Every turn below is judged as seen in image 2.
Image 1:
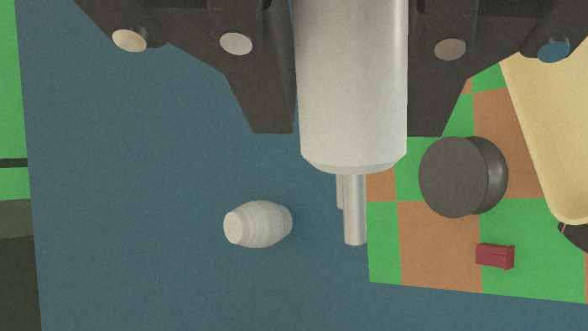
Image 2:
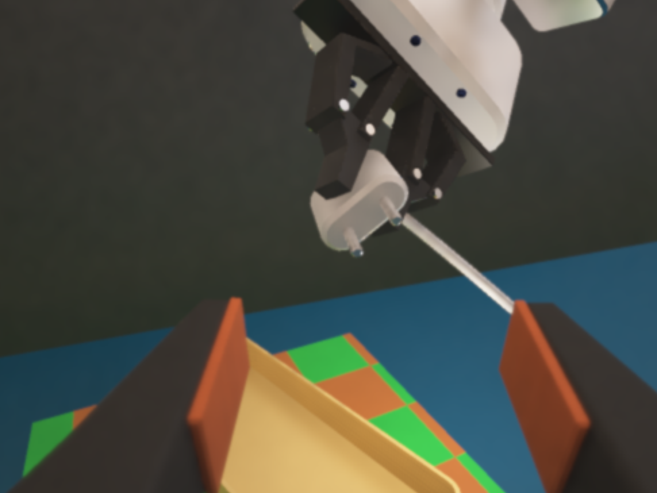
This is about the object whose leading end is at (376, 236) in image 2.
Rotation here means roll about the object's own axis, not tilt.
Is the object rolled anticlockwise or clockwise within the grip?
clockwise

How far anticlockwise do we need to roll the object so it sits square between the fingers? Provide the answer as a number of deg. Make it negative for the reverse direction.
7
